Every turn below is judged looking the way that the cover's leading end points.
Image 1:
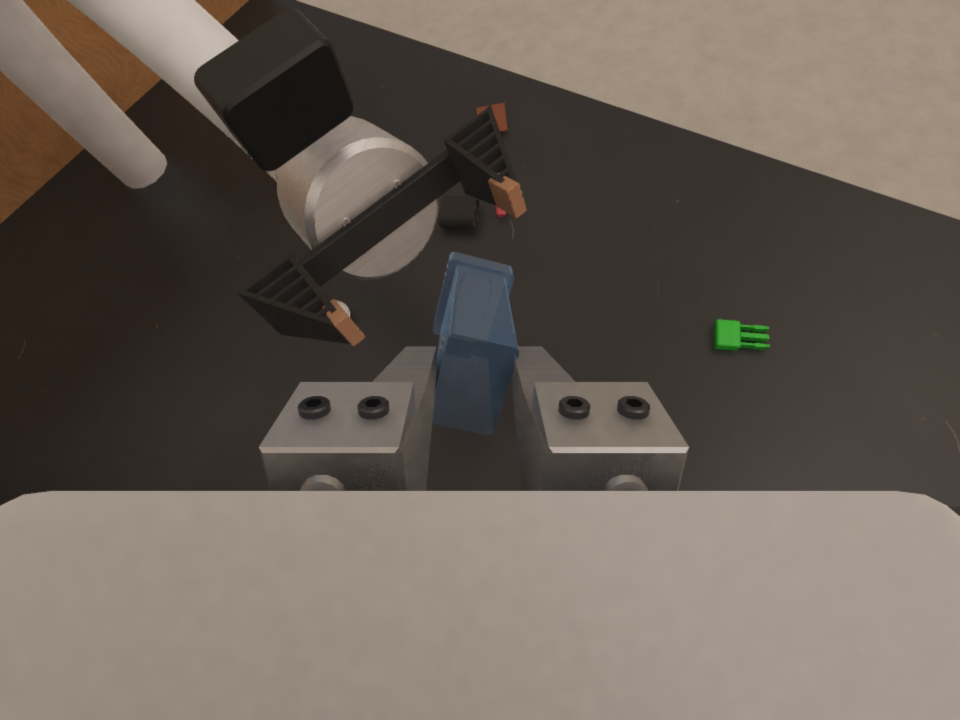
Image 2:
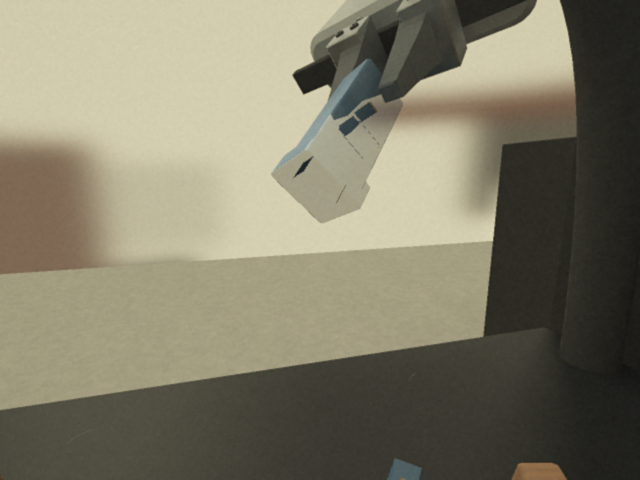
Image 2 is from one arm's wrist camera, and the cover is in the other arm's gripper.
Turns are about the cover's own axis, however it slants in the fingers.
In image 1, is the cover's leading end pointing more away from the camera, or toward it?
away

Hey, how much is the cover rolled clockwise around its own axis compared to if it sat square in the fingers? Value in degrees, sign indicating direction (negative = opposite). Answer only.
14

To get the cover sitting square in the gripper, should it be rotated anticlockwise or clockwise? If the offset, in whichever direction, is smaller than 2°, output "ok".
anticlockwise
